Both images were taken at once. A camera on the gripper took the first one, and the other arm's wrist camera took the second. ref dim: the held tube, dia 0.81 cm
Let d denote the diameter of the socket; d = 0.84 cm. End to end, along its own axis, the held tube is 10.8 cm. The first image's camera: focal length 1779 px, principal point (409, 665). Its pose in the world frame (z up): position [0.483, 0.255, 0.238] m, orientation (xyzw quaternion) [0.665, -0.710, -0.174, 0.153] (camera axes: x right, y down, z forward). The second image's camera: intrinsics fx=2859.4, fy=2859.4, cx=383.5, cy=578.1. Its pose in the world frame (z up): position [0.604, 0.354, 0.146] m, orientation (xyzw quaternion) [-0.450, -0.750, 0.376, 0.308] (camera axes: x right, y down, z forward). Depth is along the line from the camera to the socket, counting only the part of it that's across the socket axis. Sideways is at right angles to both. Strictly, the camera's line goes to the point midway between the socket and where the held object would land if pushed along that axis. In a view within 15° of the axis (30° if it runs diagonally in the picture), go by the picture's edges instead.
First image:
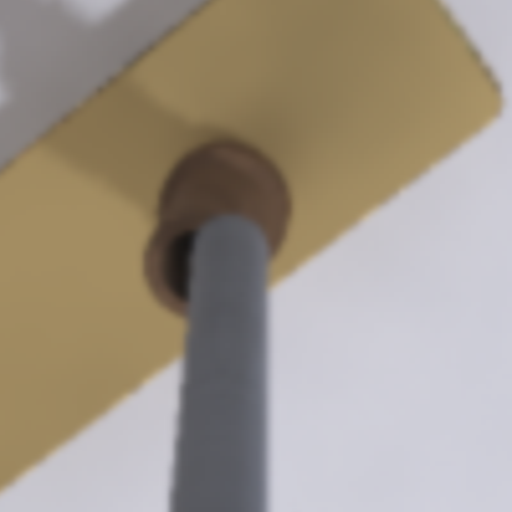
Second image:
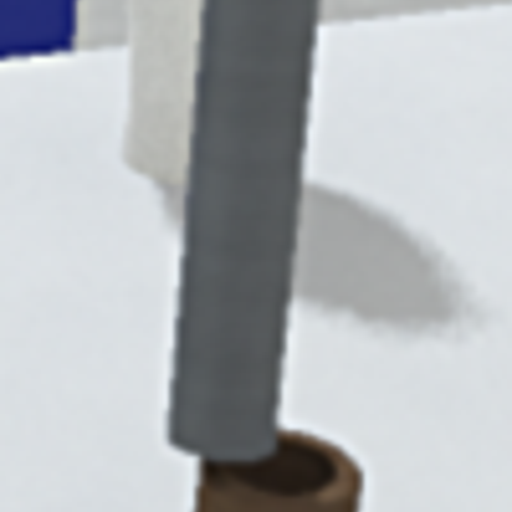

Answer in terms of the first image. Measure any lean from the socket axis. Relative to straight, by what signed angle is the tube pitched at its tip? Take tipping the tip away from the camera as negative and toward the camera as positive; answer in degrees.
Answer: +4°
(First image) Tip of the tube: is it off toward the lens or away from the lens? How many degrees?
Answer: Toward the lens, 4°
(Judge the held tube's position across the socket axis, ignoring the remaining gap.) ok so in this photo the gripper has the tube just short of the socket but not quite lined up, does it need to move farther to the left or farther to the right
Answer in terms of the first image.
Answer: farther to the left
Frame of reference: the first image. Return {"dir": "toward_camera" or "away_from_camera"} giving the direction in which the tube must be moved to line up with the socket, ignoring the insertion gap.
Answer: {"dir": "away_from_camera"}
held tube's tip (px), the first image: (230, 250)
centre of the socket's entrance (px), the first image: (197, 268)
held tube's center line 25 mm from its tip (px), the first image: (226, 342)
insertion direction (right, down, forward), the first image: [0.02, -0.45, 0.89]
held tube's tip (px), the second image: (221, 440)
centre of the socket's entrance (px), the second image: (281, 466)
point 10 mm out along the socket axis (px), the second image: (296, 346)
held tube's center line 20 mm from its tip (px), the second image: (245, 176)
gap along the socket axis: 1.7 mm
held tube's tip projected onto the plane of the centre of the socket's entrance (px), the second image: (218, 460)
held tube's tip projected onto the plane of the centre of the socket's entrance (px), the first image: (232, 247)
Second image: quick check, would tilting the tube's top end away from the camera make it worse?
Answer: yes
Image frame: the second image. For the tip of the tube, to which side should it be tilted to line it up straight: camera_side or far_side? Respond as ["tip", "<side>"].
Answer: ["tip", "far_side"]
